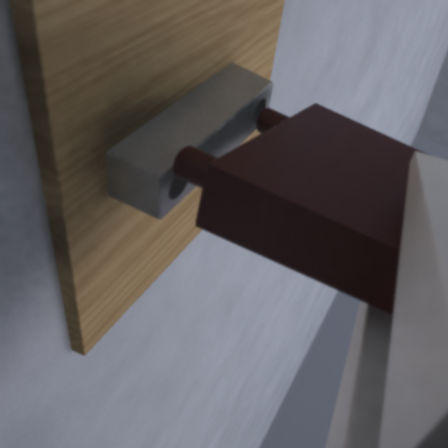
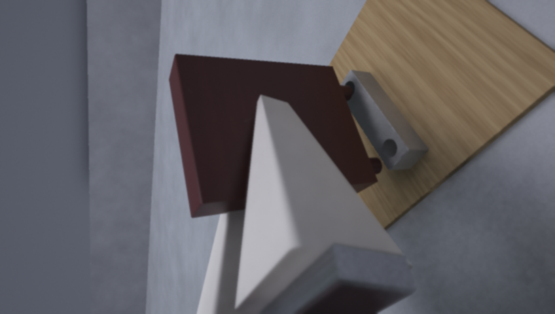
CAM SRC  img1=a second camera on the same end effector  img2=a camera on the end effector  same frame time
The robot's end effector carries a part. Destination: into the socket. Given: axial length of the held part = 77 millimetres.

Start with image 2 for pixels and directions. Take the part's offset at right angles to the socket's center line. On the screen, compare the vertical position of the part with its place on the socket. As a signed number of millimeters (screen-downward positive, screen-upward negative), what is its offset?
+4.9 mm

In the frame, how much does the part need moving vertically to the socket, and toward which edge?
4.9 mm, toward the top edge

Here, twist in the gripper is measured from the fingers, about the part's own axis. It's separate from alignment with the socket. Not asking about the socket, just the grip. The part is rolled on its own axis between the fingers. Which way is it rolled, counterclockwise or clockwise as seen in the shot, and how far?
Clockwise, 13.8°

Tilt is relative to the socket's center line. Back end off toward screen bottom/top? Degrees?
Toward screen bottom, 2.3°

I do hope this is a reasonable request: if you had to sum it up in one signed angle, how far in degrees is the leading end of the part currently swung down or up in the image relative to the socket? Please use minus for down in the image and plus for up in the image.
+2.3°

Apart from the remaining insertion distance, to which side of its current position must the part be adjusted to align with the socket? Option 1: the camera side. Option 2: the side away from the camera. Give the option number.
1

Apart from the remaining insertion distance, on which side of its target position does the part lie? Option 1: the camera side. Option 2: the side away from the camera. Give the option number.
2

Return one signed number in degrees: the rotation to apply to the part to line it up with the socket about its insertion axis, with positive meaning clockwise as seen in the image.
-13.9
